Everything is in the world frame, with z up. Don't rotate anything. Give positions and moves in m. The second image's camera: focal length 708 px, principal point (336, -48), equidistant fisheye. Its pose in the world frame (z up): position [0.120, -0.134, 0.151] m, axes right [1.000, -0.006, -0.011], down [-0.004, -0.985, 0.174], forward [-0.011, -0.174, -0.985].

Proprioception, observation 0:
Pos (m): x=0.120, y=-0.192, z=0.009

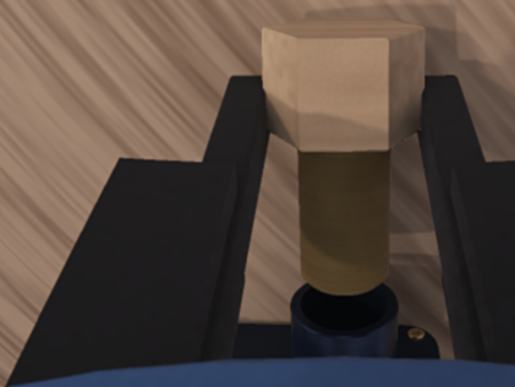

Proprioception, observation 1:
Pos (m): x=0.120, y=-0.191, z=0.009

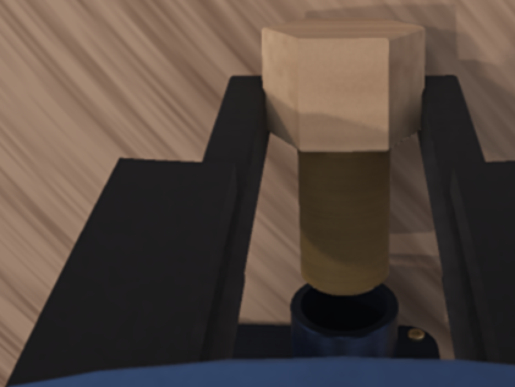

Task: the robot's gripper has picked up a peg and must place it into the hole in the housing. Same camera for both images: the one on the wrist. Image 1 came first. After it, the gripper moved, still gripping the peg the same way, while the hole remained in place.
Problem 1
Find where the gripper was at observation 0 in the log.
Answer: x=0.120, y=-0.192, z=0.009

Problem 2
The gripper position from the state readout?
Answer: x=0.120, y=-0.191, z=0.009

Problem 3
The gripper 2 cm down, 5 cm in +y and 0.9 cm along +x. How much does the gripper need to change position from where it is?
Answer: x=0.009, y=0.050, z=-0.020
